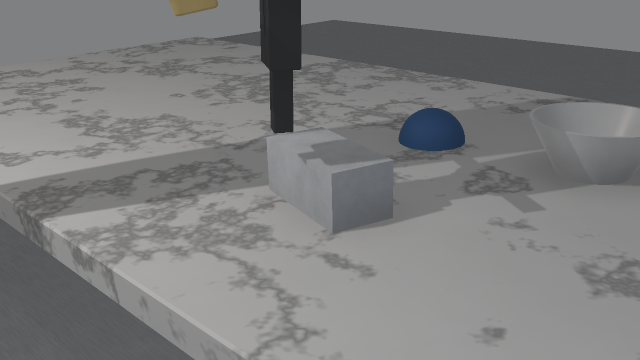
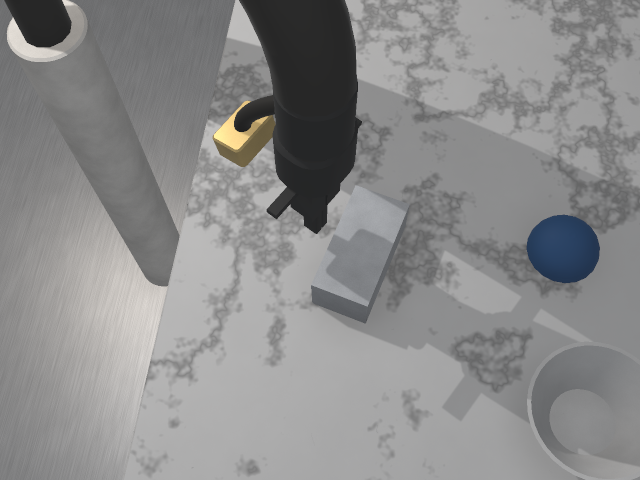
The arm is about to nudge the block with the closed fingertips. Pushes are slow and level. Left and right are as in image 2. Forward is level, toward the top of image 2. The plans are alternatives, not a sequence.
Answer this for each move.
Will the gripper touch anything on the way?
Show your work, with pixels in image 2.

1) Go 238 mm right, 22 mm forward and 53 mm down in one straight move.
Path of the gripper's tip: (315, 223) to (561, 225)
Height above the table: 72 mm to 19 mm
After 219 mm, a finger hits the dome at (546, 225).
Answer: Yes.

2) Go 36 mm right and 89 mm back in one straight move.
Path of the gripper's tip: (315, 223) to (357, 317)
Height above the table: 72 mm to 72 mm
Nothing is in the way.
Answer: No.

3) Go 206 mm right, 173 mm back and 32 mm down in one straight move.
Path of the gripper's tip: (315, 223) to (559, 423)
Height above the table: 72 mm to 40 mm
After 226 mm, a finger hits the bowl at (530, 385).
Answer: Yes.
